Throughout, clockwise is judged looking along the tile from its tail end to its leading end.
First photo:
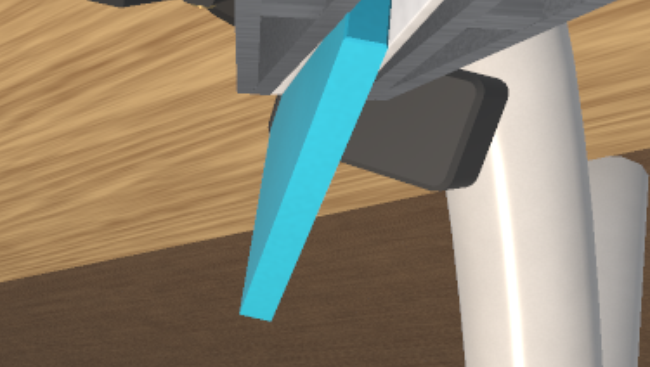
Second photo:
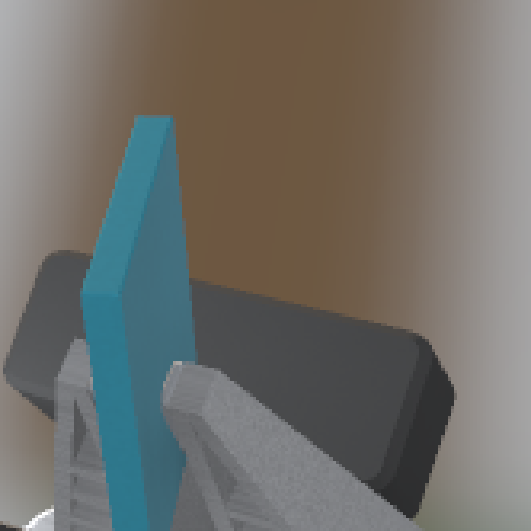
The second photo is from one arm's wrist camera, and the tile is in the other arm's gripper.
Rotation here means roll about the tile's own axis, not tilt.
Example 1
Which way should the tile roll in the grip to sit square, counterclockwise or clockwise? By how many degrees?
Counterclockwise, 15.2 degrees
